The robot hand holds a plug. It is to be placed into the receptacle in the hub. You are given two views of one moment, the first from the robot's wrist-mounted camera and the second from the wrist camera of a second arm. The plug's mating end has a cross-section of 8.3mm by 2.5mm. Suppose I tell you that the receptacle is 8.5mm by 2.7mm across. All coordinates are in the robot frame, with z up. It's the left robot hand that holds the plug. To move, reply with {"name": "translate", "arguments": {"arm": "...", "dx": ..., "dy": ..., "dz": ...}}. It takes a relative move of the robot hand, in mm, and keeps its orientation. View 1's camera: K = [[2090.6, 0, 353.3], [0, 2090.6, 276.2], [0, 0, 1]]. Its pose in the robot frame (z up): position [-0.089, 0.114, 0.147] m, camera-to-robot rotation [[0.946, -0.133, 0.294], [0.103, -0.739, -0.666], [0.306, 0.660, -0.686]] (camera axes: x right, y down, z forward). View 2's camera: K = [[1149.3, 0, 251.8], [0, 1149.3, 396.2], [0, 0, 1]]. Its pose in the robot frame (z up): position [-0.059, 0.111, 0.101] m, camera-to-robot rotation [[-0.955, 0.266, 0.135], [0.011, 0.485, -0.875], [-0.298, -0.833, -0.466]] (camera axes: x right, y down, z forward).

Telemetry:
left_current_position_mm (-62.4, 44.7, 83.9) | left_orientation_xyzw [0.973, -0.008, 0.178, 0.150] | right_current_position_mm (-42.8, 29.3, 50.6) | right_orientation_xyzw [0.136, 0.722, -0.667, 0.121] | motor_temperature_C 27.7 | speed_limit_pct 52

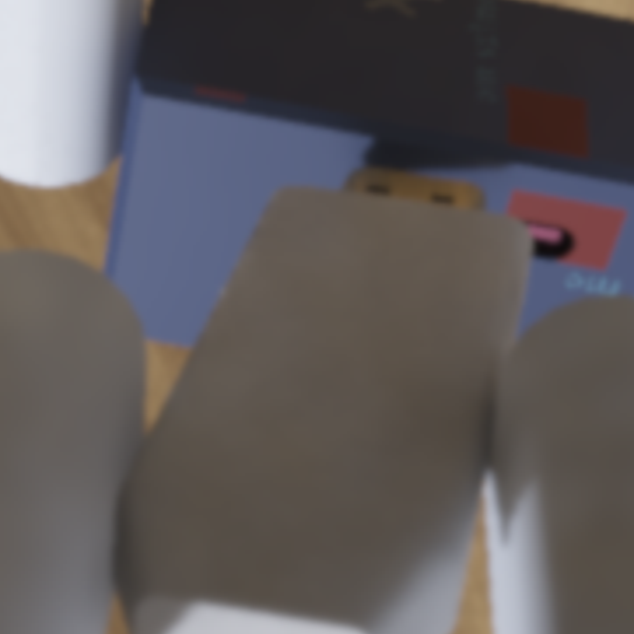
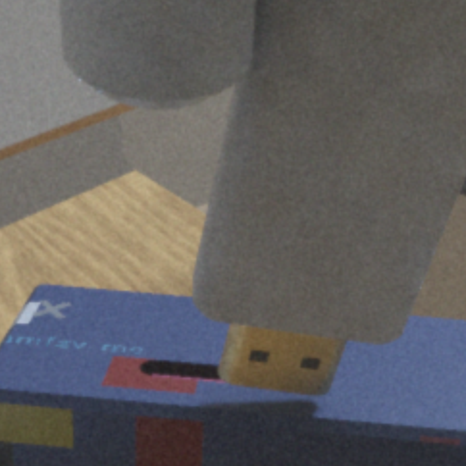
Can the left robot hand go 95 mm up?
{"name": "translate", "arguments": {"arm": "left", "dx": 0.0, "dy": 0.0, "dz": 95.0}}

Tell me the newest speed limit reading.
52%

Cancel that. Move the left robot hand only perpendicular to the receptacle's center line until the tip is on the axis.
{"name": "translate", "arguments": {"arm": "left", "dx": 5.3, "dy": -3.6, "dz": 2.0}}
